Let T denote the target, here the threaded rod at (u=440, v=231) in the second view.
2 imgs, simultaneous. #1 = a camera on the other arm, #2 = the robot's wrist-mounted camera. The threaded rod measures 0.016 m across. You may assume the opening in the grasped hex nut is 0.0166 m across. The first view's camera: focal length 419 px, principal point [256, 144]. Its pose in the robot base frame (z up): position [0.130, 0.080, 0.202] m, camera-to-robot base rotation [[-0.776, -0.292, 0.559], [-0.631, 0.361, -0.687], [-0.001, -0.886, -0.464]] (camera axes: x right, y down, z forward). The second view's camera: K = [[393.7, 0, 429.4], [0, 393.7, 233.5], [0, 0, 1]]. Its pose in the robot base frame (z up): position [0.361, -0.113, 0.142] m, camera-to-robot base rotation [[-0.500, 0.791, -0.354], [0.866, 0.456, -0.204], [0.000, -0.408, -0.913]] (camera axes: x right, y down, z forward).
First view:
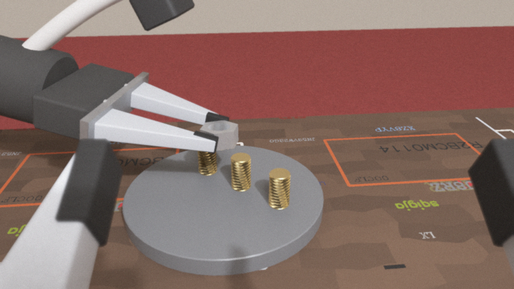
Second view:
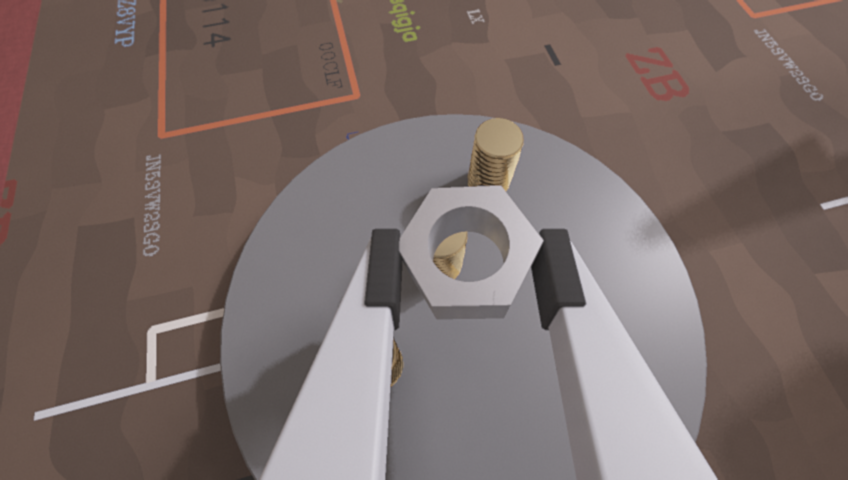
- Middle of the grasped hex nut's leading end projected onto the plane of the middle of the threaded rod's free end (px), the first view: [220, 159]
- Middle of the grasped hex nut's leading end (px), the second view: [467, 264]
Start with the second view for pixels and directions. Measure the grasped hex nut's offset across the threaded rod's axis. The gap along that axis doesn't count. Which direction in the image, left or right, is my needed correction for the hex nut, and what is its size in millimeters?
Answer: Left, 8.0 mm
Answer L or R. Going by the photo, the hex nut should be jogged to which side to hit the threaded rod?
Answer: L
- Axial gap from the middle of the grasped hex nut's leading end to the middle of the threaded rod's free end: 13.8 mm
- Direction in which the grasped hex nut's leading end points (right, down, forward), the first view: [0.01, 0.92, 0.39]
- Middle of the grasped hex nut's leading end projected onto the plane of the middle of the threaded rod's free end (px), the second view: [463, 281]
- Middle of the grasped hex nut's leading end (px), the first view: [219, 143]
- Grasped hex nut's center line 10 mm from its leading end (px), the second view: [468, 248]
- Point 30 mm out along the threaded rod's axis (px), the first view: [239, 122]
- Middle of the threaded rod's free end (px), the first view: [240, 157]
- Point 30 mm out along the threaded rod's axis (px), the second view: [443, 172]
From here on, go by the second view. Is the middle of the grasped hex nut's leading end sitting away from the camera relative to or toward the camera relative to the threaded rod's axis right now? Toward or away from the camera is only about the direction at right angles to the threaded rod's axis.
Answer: Toward
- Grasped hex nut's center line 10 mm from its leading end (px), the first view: [219, 131]
